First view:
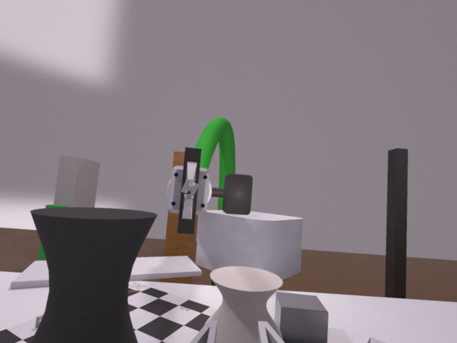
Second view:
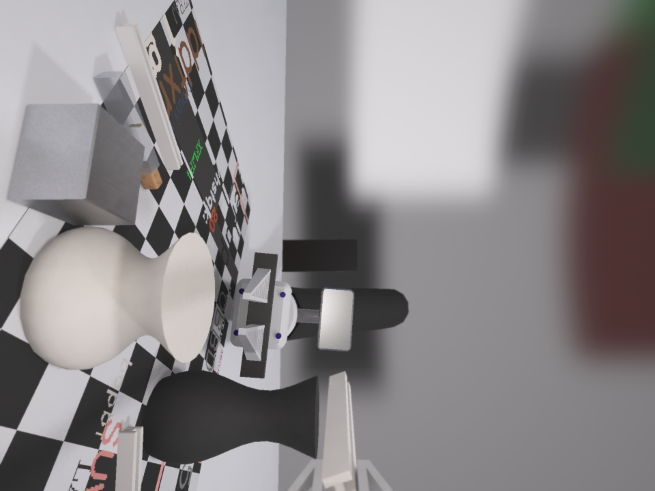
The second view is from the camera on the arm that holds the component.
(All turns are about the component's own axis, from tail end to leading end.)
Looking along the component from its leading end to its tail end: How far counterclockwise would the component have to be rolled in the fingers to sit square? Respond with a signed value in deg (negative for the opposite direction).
19
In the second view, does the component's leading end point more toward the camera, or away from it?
Away
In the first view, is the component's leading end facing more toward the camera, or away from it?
Toward
